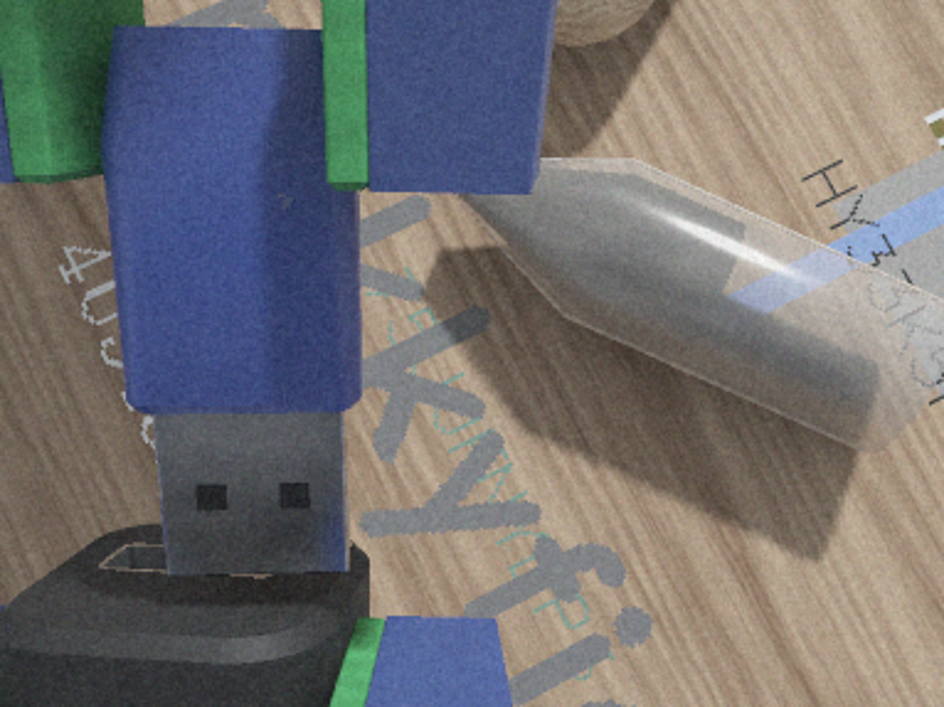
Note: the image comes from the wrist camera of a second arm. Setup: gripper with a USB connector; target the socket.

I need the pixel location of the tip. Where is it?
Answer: [261, 562]
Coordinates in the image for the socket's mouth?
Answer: [196, 560]
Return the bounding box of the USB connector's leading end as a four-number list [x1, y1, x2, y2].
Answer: [165, 546, 350, 579]
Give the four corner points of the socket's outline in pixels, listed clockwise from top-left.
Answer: [100, 567], [129, 545], [287, 553], [269, 576]
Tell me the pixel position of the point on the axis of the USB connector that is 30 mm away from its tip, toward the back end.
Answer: [234, 98]
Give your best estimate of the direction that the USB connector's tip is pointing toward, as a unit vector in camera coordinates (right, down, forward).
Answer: [-0.01, 0.94, 0.33]
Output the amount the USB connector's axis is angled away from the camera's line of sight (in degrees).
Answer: 65°
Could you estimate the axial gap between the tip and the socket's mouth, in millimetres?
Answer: 3 mm
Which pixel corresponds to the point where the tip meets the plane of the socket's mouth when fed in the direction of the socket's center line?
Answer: [262, 599]
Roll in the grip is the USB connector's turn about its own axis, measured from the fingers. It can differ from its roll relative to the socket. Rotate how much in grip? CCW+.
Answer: -10°
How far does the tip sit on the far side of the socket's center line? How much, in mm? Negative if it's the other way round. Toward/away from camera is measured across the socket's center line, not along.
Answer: -9
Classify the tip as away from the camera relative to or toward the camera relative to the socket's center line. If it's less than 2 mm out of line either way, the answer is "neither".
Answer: Toward
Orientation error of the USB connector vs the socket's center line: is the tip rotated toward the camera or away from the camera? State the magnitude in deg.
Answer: Away, 5°
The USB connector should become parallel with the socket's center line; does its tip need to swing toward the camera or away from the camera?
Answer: Toward
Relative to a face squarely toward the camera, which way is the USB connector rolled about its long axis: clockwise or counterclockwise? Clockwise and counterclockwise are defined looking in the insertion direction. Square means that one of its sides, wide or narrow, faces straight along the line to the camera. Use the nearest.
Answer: Clockwise
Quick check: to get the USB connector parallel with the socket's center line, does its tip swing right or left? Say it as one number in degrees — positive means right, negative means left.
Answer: -2
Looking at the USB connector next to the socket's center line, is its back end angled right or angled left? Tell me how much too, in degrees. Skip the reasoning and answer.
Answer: Left, 2°
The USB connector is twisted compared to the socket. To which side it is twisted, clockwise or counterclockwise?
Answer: Counterclockwise
